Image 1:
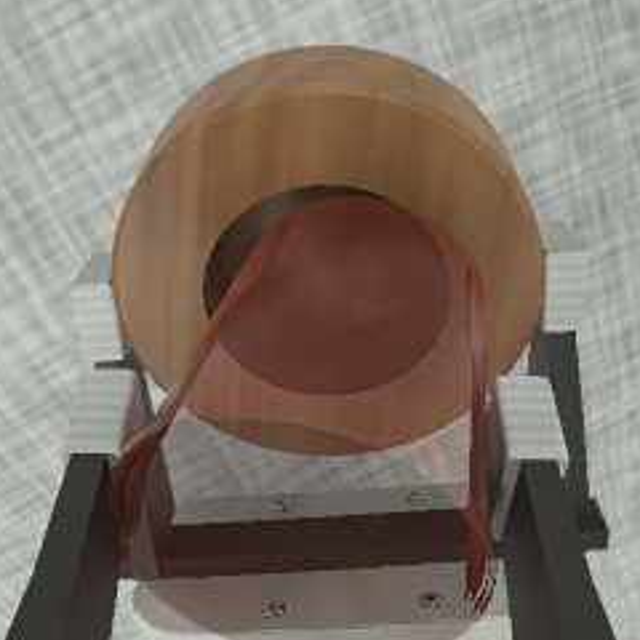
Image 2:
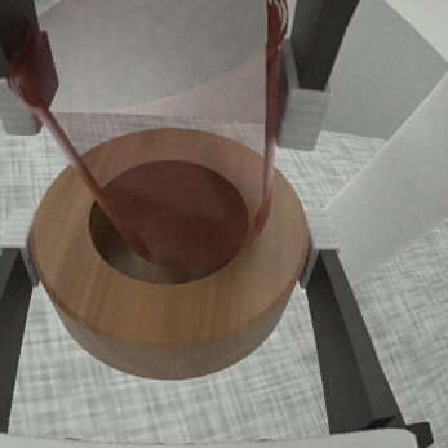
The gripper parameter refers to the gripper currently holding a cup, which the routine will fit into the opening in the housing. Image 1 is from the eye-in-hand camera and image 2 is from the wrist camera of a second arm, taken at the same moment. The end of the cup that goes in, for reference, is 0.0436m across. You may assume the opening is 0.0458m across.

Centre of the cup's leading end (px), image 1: [364, 302]
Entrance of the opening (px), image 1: [326, 298]
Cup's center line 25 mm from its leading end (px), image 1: [338, 395]
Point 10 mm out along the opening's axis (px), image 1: [326, 328]
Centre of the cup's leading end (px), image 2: [192, 200]
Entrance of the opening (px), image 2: [168, 215]
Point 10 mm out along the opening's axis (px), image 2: [167, 191]
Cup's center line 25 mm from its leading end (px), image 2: [174, 137]
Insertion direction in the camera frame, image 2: [0.01, 0.59, 0.81]
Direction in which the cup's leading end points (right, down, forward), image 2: [0.20, 0.52, 0.83]
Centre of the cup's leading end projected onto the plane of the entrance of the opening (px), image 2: [192, 210]
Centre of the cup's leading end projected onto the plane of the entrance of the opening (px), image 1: [363, 289]
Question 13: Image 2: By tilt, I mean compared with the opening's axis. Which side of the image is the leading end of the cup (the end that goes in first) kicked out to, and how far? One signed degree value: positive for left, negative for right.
-11°
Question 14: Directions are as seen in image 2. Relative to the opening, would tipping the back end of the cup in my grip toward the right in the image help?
Yes
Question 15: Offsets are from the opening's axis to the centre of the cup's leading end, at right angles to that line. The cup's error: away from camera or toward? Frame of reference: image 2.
Away from the camera.
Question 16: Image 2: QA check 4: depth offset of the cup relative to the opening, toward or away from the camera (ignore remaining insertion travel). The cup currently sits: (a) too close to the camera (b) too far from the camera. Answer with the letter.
b
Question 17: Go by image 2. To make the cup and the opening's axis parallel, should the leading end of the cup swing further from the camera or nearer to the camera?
Nearer
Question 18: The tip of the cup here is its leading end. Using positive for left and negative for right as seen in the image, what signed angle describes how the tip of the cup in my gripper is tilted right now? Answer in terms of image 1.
-11°
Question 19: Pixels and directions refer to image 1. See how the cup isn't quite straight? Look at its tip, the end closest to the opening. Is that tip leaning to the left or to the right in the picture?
Right
